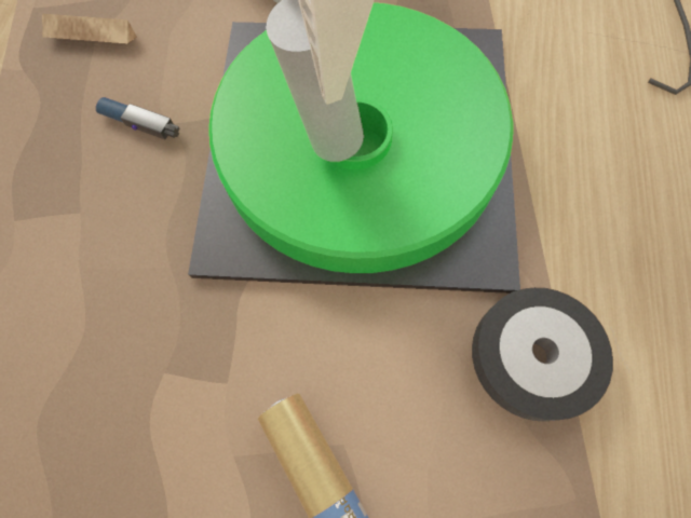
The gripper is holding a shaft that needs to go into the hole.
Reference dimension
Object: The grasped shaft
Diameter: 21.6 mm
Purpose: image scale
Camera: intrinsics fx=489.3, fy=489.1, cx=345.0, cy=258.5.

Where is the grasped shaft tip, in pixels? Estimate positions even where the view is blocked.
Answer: (337, 138)
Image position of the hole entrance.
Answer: (355, 128)
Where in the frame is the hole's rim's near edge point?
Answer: (356, 156)
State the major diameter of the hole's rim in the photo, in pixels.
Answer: 65 px
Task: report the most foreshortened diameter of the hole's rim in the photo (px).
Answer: 54 px
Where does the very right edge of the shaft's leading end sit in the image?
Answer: (363, 135)
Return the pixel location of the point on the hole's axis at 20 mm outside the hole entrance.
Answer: (355, 96)
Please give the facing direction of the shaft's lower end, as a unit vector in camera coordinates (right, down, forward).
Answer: [0.15, 0.32, 0.94]
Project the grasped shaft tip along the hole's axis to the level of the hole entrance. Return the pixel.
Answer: (337, 140)
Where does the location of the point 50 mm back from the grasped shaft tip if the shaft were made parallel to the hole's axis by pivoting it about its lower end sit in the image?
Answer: (331, 46)
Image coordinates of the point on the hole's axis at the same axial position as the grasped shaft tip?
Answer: (355, 126)
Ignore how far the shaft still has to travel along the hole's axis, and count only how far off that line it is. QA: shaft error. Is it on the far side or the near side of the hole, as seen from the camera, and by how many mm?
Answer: Near side, 5.5 mm
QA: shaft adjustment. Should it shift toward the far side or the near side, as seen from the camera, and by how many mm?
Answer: Far side, 5.5 mm
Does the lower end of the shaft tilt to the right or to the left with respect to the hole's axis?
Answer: right
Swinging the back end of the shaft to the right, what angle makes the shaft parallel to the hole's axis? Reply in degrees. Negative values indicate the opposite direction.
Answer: +7
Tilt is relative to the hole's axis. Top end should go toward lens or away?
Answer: away
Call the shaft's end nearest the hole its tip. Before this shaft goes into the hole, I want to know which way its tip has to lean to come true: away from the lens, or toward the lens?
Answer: Toward the lens
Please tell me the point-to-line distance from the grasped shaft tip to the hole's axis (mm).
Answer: 9.5 mm
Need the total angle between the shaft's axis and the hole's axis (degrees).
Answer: 8 deg
